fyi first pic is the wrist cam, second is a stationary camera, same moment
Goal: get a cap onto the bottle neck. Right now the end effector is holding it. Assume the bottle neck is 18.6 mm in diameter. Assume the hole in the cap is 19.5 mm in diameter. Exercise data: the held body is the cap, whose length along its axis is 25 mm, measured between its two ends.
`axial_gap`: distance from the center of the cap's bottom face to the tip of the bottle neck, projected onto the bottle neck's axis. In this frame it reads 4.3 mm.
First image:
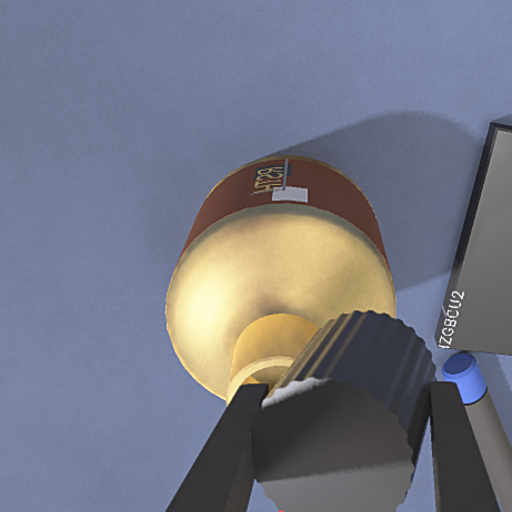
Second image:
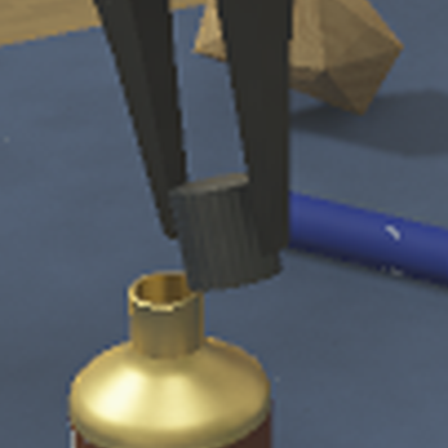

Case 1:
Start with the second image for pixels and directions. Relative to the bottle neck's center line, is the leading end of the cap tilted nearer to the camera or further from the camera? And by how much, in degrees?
18.1° nearer

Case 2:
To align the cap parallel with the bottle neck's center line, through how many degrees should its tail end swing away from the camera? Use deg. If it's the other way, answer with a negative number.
-18.1

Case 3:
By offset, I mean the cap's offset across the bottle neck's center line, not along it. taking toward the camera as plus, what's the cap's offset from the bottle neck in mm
+4.5 mm

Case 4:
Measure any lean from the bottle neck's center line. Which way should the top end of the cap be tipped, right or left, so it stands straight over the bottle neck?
It should be tipped right.
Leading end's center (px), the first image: (369, 374)
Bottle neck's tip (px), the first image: (278, 401)
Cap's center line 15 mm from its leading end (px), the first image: (347, 419)
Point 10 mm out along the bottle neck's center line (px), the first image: (275, 438)
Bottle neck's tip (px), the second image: (165, 288)
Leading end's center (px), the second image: (235, 279)
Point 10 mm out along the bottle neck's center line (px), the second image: (164, 254)
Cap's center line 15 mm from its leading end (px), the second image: (224, 221)
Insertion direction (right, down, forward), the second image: [-0.06, 0.90, 0.42]
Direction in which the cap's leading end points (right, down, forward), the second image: [0.16, 0.97, 0.16]
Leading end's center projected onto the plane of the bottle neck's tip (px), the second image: (236, 293)
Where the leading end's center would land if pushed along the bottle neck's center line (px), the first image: (367, 360)

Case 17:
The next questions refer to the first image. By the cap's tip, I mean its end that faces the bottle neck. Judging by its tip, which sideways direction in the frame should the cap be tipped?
Left

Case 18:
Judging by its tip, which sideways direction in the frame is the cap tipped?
Right
